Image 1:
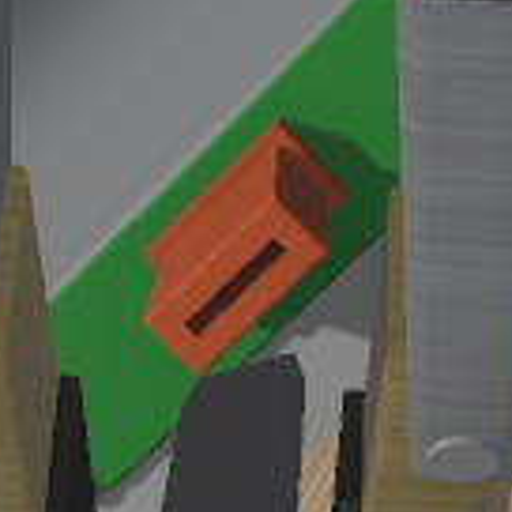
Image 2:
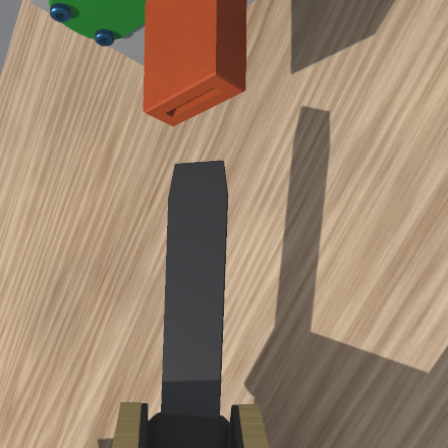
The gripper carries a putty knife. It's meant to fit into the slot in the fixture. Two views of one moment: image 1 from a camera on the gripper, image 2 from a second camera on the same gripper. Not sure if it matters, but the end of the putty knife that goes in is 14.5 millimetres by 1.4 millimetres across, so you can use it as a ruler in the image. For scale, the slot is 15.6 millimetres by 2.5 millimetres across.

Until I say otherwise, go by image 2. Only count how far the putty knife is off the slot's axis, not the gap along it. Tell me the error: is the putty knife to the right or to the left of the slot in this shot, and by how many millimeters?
To the right, 2 millimeters

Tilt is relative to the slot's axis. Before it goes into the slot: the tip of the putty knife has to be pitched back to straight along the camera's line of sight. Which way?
Away from the lens

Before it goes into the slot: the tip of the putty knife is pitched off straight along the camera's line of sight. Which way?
Toward the lens

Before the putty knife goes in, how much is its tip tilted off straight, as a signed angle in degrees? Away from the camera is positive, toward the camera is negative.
-6°

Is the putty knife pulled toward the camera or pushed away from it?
pushed

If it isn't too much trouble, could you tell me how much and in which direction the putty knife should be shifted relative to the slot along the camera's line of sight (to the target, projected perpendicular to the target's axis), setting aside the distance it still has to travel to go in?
7 mm toward the camera
